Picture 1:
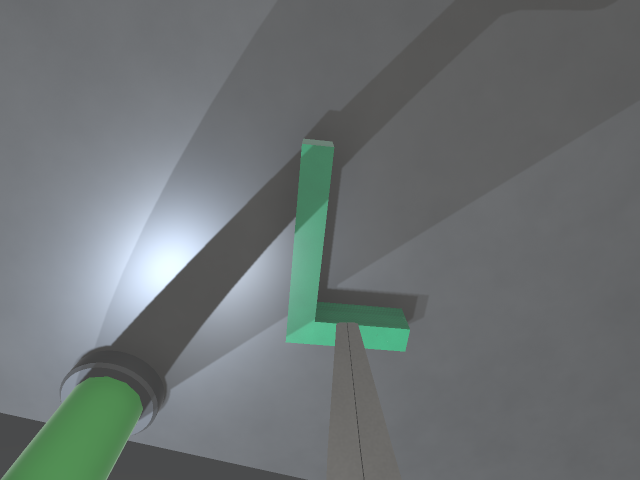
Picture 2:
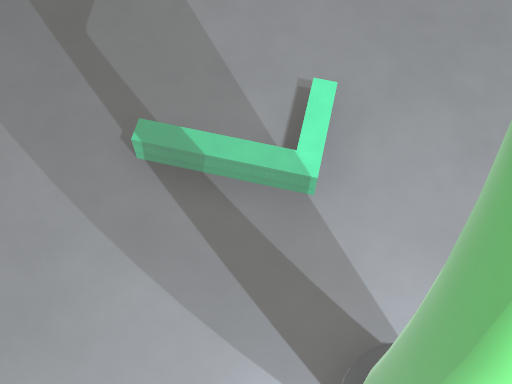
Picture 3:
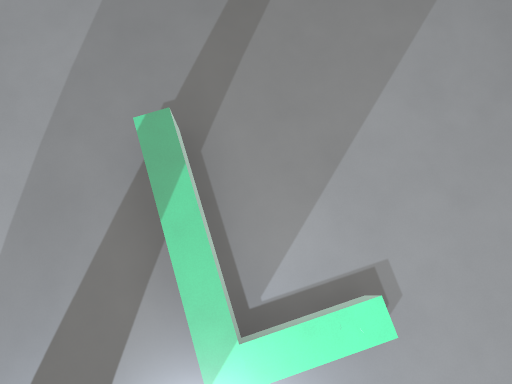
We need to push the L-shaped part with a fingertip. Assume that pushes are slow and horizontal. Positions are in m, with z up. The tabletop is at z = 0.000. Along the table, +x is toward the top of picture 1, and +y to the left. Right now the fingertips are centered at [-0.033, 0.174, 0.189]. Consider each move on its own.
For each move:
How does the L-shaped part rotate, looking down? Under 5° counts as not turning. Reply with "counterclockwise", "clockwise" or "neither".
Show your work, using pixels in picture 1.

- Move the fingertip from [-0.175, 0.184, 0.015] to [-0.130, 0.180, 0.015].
Center of mass: [325, 273]
Path: [315, 351] to [321, 307]
The line of the push goes through the center of mass.
That leaves almost no lever to turn it.
Answer: neither

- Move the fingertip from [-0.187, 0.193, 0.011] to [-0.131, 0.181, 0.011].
Center of mass: [325, 273]
Path: [306, 358] to [318, 305]
Looking along the push, its line passes 0.001 m right of the center of mass.
That leaves almost no lever to turn it.
Answer: neither
